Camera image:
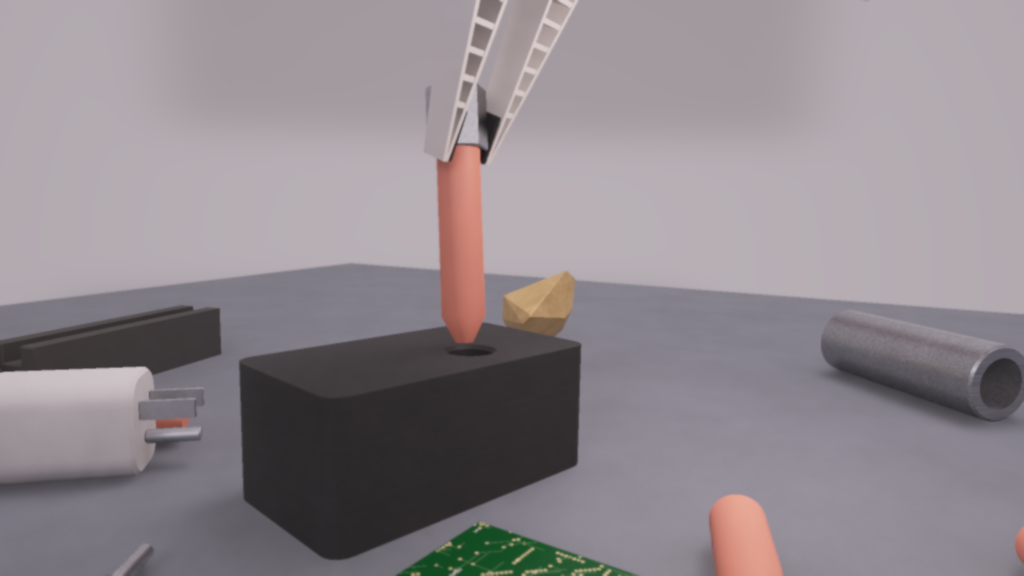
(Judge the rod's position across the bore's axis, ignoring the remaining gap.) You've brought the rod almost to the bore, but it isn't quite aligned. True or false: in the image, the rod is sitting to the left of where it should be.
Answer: True
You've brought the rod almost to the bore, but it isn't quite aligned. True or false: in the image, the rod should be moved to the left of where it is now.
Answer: False
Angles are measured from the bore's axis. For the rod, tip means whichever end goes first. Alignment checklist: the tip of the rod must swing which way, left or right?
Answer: left
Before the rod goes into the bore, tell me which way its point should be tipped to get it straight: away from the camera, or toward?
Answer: Away
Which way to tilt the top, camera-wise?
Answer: Toward the camera.
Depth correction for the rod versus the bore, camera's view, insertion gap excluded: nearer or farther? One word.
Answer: nearer
